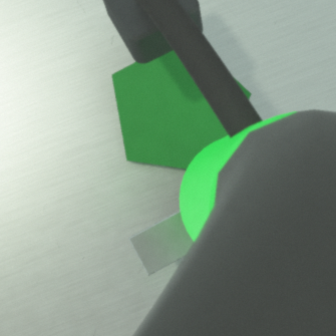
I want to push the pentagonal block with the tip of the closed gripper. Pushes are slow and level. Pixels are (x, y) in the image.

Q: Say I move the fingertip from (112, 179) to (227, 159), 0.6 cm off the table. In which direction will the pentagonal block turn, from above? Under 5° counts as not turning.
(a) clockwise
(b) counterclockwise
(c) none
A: b
